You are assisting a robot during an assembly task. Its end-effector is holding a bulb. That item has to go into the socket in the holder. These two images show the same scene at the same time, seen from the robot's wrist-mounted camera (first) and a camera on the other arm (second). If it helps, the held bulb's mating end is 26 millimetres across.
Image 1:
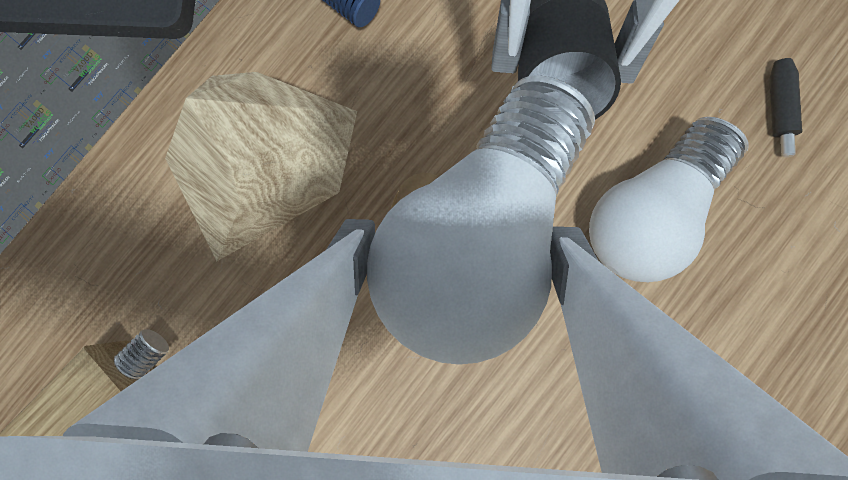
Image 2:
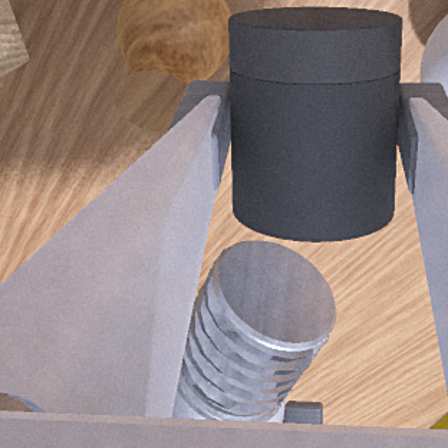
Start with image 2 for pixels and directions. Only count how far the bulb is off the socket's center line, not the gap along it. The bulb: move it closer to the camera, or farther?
Farther

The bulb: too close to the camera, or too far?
Too close

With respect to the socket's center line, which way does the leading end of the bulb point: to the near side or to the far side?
near side

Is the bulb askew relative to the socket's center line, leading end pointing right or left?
right

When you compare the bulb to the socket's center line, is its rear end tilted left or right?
left

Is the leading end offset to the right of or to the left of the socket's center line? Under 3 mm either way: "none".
left

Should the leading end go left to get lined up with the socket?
no
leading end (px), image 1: (553, 106)
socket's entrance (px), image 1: (568, 91)
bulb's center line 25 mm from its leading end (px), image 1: (512, 177)
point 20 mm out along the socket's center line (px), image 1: (572, 136)
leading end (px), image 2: (277, 288)
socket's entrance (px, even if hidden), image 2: (312, 207)
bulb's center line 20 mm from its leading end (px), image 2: (239, 351)
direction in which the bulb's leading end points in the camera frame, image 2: [0.38, -0.76, -0.52]
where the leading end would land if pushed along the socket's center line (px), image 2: (277, 217)
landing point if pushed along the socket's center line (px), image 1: (551, 75)

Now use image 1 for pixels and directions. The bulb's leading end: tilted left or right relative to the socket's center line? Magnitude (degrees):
27.9 degrees right

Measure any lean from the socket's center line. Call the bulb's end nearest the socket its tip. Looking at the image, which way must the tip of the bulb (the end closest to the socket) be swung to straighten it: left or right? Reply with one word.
left
